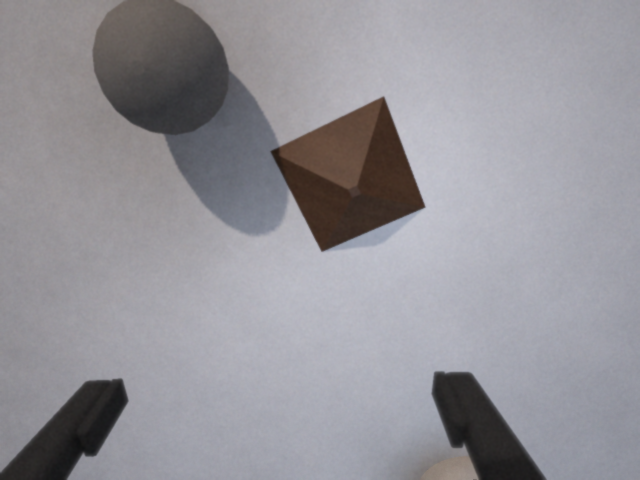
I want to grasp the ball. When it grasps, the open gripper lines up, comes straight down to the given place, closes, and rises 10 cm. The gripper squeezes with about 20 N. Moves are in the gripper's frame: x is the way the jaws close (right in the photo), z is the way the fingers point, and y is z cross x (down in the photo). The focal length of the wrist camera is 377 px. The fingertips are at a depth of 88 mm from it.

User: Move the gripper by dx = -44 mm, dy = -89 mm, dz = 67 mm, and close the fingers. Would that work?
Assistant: No

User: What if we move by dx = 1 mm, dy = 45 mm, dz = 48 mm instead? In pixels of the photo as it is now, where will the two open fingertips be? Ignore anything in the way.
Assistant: (209, 387) and (388, 383)

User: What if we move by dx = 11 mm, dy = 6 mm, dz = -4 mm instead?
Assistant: (171, 423) and (483, 416)

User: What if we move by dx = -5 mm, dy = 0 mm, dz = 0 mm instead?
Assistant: (103, 389) and (409, 382)

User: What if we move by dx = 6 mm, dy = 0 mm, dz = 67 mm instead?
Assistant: (220, 262) and (399, 258)
